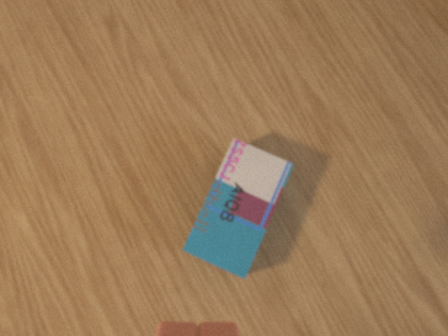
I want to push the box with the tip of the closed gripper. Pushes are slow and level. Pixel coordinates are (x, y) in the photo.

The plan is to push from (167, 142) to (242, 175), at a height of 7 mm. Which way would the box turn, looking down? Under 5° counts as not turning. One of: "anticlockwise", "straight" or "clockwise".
clockwise

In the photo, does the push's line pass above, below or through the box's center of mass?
Above it

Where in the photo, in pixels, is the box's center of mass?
(236, 209)

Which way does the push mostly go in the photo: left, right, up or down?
right
